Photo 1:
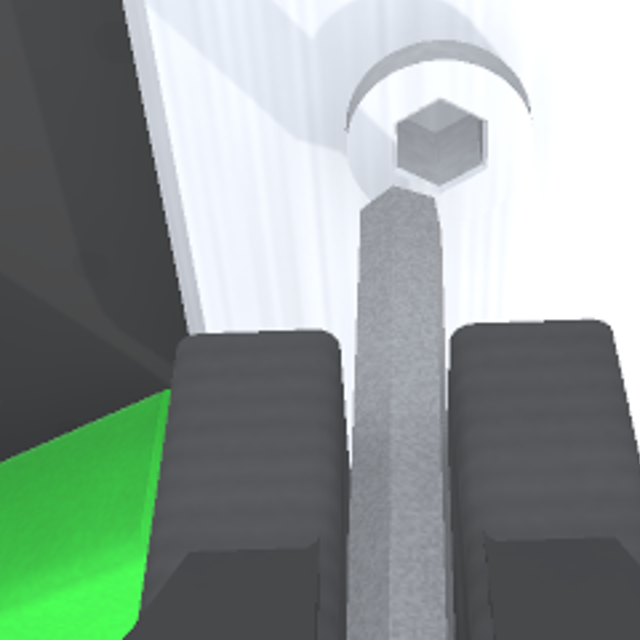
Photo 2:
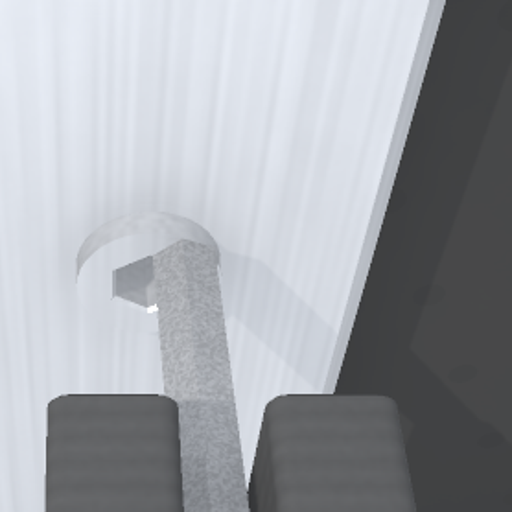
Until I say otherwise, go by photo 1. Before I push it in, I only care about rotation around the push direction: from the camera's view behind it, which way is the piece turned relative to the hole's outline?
Counterclockwise
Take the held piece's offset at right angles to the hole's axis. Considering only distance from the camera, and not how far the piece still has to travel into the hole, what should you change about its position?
Move it closer to the camera
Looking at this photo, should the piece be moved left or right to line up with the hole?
It should be moved right.
